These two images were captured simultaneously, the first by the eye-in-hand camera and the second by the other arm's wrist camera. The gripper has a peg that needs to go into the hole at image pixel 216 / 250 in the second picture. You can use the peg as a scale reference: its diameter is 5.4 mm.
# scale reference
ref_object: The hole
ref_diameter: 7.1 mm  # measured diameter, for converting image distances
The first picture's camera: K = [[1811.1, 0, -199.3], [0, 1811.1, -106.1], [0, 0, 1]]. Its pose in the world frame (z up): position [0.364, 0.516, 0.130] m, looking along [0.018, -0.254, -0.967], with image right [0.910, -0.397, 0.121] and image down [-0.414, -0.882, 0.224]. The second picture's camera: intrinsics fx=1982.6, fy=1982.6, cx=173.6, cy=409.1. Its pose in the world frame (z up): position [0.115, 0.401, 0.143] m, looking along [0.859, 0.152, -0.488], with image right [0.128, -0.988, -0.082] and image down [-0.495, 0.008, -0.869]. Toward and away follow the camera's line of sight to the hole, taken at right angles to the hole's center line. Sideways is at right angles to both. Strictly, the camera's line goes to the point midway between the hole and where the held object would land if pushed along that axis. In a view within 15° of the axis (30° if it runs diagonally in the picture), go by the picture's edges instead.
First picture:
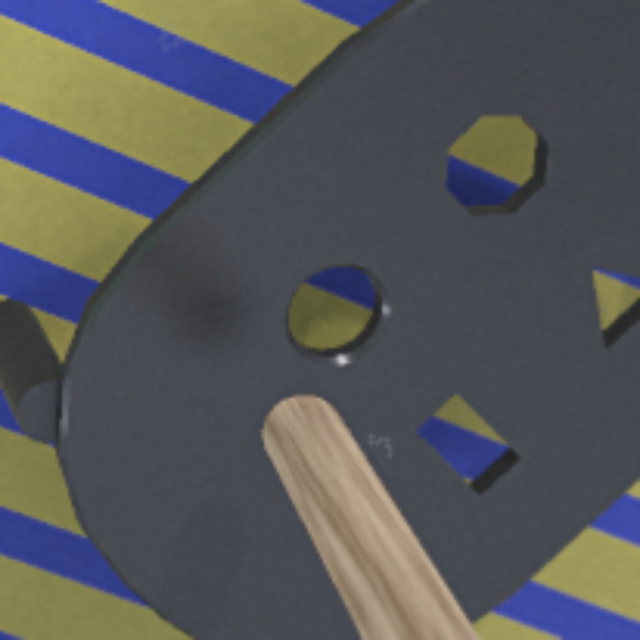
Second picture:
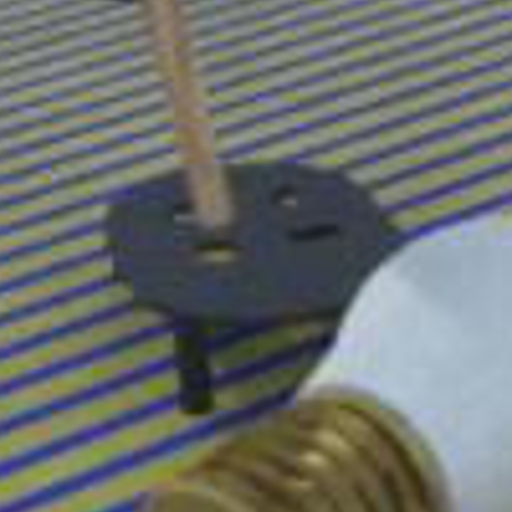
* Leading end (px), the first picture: (302, 433)
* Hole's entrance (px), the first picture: (337, 315)
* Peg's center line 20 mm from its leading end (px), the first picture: (389, 585)
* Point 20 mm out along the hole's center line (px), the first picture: (470, 460)
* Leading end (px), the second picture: (216, 217)
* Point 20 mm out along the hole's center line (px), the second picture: (206, 128)
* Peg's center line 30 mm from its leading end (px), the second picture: (169, 32)
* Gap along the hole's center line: 8.7 mm
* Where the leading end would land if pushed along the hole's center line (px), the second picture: (220, 270)
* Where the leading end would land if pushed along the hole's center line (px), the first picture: (256, 372)

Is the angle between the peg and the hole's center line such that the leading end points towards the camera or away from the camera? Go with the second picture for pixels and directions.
Away

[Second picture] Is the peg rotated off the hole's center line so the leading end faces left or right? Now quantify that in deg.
Right, 9 degrees

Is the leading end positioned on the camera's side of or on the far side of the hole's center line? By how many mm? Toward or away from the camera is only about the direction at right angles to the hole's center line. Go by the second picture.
Camera's side, 7.2 mm

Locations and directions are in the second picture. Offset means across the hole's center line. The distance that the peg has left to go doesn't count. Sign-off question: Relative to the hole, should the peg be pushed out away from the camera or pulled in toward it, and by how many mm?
Out away from the camera, 7.2 mm

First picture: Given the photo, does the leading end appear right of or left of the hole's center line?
Left

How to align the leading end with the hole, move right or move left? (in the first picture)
Right
